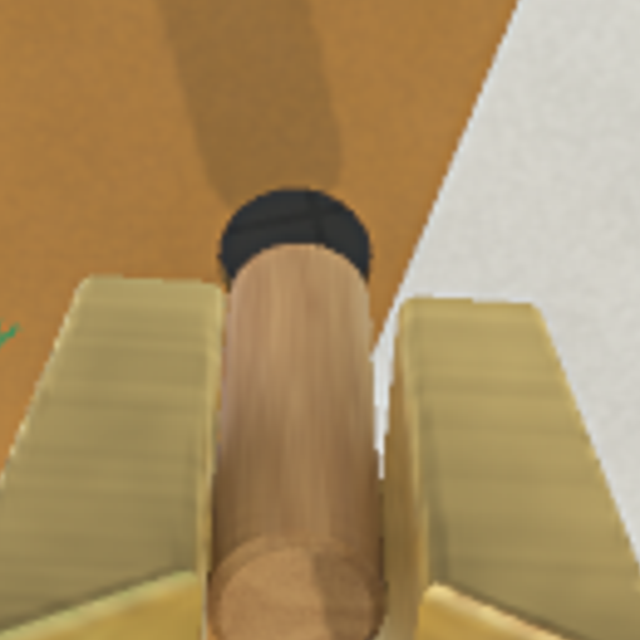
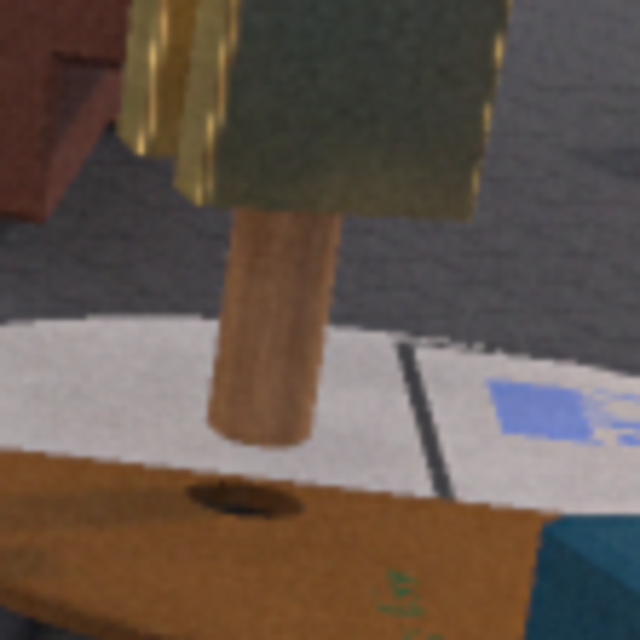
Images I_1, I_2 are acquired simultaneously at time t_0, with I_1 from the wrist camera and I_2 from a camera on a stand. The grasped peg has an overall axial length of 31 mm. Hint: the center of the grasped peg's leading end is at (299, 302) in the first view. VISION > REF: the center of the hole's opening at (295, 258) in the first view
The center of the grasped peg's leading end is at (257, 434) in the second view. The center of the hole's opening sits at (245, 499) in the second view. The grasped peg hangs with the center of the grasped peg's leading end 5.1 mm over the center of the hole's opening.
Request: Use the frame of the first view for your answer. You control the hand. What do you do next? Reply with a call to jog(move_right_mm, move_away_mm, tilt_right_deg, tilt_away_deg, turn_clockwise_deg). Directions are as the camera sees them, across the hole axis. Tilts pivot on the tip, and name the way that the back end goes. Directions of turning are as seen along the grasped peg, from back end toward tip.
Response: jog(-0.3, -0.4, 0, 0, 0)
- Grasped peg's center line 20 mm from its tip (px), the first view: (297, 484)
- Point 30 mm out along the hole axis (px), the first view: (291, 531)
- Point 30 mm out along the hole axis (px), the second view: (299, 116)
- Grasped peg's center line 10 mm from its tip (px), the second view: (275, 308)
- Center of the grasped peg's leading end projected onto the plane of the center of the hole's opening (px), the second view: (248, 498)
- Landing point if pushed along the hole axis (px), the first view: (299, 264)
